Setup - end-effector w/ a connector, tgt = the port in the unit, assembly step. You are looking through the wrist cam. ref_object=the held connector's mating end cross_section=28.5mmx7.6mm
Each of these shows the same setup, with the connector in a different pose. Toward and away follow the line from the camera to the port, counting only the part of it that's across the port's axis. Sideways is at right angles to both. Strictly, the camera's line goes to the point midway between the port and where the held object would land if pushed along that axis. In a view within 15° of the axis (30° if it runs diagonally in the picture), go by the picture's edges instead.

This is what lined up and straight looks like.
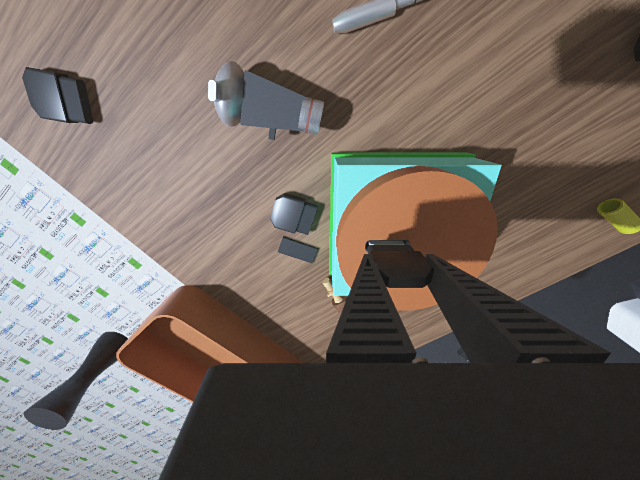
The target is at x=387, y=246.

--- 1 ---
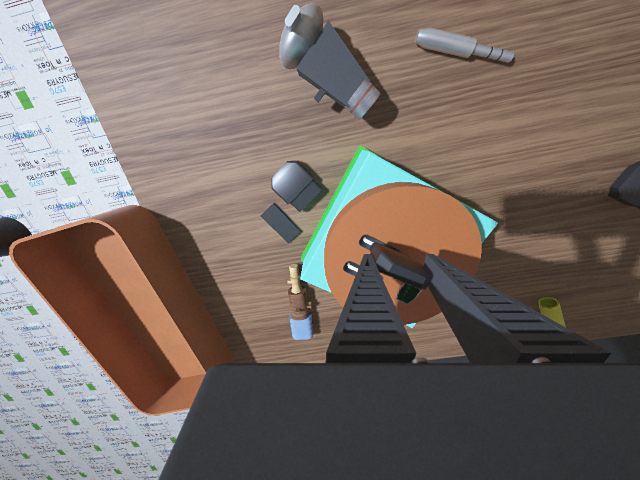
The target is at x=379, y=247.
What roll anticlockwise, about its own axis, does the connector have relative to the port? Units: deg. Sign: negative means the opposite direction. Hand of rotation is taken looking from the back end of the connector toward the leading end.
4
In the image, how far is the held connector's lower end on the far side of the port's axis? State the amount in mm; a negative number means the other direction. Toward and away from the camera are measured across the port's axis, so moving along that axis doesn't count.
6.0
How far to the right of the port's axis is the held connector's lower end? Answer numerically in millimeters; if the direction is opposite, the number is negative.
3.8
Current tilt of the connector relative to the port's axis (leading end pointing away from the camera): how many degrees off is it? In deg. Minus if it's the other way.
7
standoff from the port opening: 3.2 mm

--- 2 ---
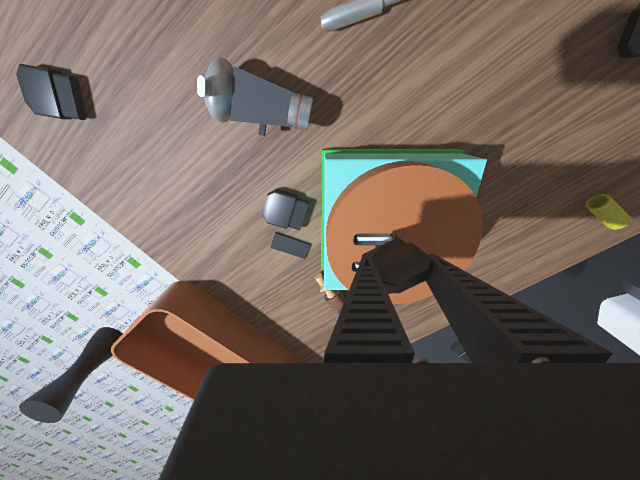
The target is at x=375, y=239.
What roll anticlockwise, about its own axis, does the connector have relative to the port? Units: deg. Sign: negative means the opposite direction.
21
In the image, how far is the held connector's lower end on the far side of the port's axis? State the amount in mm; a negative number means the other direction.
3.6
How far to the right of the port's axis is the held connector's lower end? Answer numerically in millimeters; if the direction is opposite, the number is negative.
0.9
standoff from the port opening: 9.6 mm

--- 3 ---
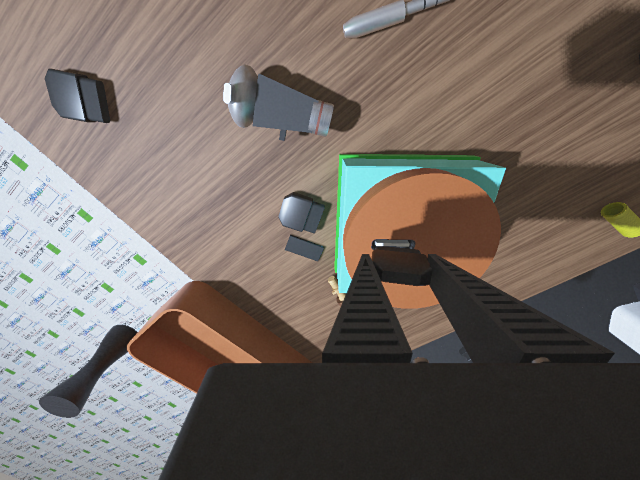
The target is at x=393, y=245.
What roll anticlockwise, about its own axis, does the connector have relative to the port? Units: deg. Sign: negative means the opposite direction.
1
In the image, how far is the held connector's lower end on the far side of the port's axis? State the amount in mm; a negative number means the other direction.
0.3
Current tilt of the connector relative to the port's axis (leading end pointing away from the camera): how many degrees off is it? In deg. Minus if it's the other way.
13
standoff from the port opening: 10.0 mm

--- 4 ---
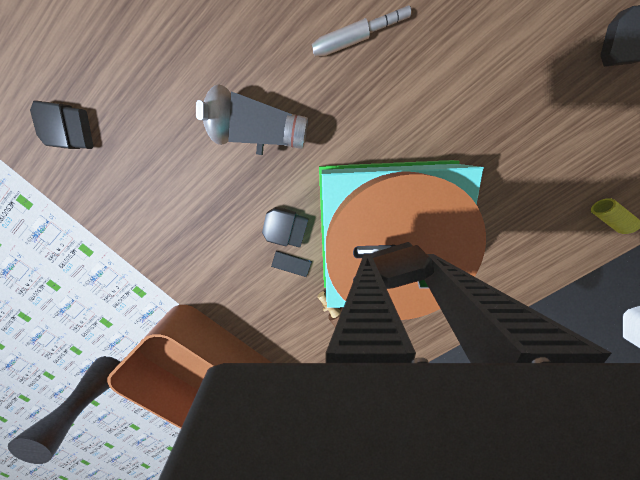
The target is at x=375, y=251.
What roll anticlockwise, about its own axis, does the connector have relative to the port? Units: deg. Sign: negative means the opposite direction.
17
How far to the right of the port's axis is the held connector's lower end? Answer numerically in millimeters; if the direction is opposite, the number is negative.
7.7
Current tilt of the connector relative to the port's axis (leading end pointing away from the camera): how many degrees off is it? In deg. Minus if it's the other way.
3
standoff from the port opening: 2.0 mm

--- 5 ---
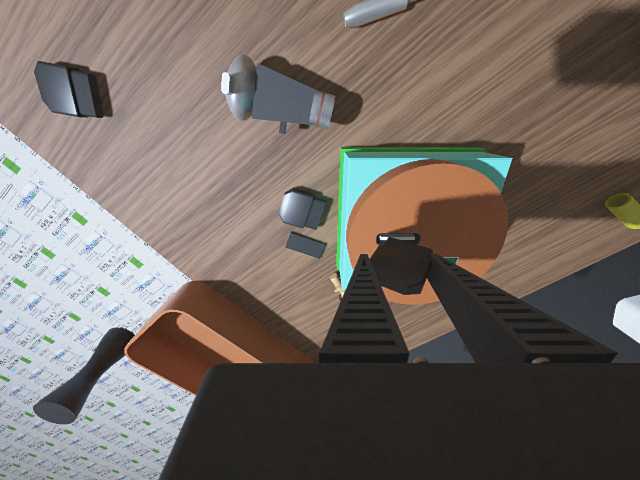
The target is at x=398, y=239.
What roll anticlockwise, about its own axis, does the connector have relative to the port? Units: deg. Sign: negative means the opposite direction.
0
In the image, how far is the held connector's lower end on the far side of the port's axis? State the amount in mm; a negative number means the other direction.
2.6
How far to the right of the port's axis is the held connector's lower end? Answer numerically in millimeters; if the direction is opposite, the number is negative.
2.8
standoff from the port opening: 10.5 mm

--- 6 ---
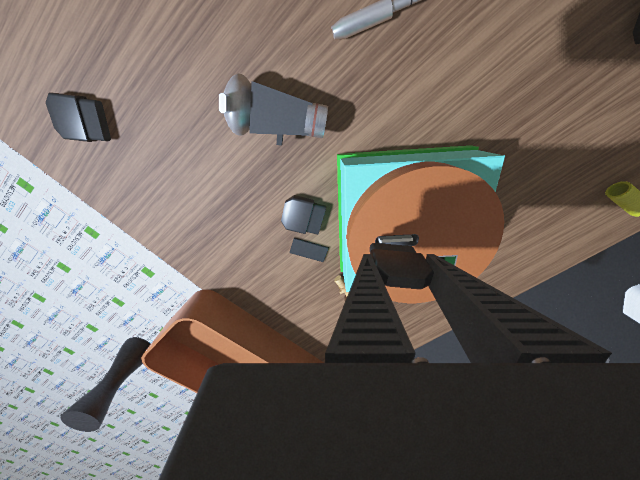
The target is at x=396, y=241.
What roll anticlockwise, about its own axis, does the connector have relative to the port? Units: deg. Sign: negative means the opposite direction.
-7
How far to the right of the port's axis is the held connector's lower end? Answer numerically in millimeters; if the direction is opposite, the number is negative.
-5.8
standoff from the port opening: 11.1 mm

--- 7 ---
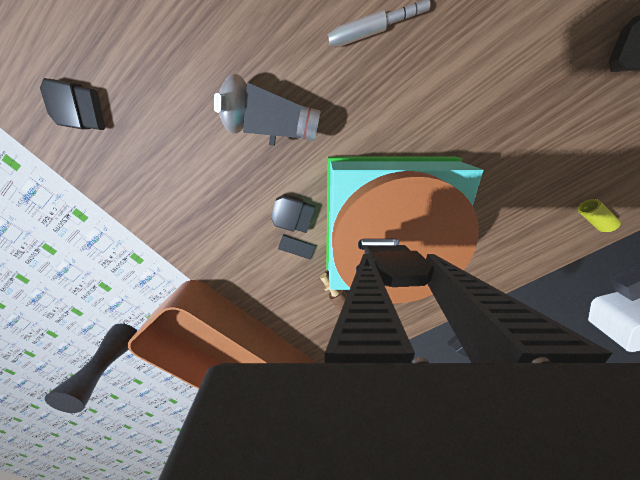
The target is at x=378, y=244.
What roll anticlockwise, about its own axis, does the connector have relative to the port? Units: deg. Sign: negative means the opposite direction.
-1
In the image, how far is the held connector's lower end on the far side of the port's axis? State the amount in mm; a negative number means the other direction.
-4.8
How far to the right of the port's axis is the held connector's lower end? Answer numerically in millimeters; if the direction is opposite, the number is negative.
2.6
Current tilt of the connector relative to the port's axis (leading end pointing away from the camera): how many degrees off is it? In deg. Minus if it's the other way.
1
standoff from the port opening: 18.7 mm
